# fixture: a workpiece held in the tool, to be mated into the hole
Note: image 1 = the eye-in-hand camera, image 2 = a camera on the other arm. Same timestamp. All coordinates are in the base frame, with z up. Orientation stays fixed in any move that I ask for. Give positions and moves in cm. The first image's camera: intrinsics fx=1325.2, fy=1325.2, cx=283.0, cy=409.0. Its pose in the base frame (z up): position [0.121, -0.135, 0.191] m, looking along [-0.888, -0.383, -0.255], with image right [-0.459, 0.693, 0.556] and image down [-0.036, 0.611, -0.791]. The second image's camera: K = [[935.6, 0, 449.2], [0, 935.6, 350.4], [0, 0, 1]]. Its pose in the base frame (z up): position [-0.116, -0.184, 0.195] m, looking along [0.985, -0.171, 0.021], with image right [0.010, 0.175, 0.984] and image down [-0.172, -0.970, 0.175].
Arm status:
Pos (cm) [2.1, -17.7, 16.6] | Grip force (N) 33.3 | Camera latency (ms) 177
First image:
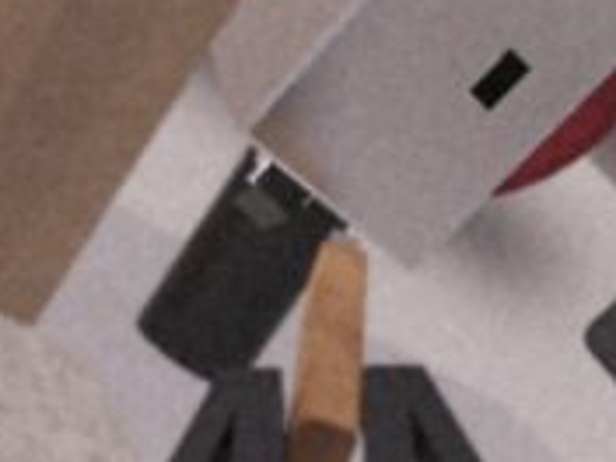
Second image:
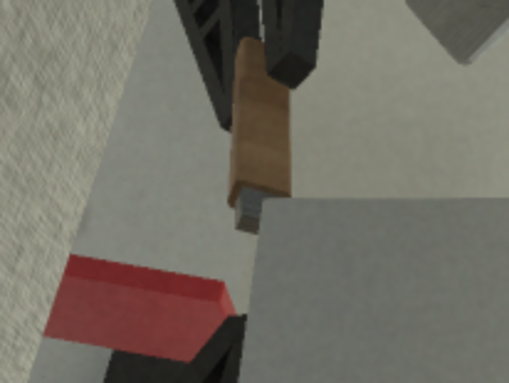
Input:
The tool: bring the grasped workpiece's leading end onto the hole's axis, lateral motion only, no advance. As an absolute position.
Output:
[2.1, -17.2, 18.9]
